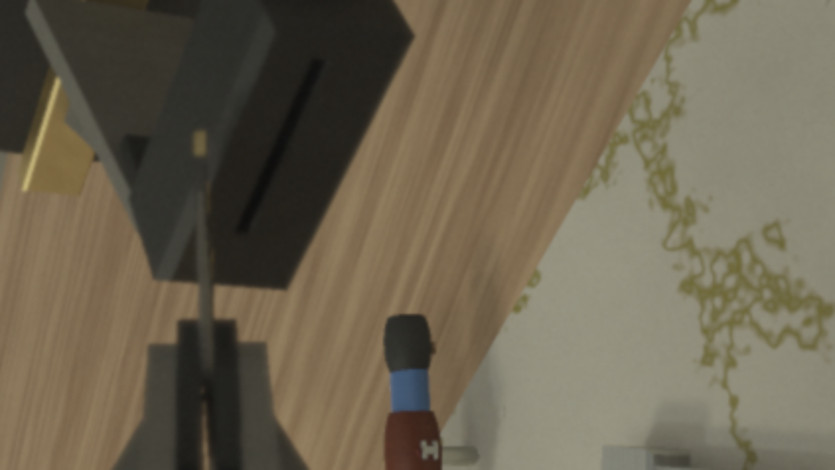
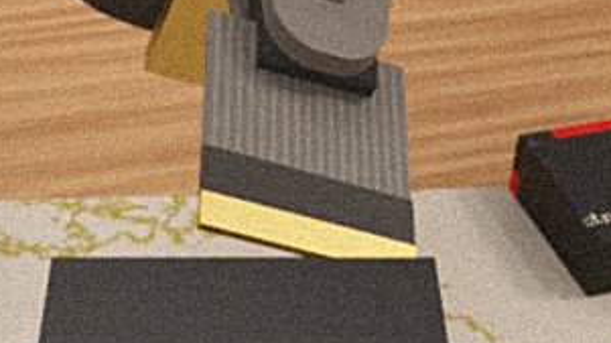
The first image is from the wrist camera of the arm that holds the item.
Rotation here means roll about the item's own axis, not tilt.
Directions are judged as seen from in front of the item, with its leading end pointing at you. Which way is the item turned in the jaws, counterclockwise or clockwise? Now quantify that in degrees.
Clockwise, 2°

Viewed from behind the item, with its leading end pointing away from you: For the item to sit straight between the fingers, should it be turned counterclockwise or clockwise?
Clockwise

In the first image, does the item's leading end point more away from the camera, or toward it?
Away
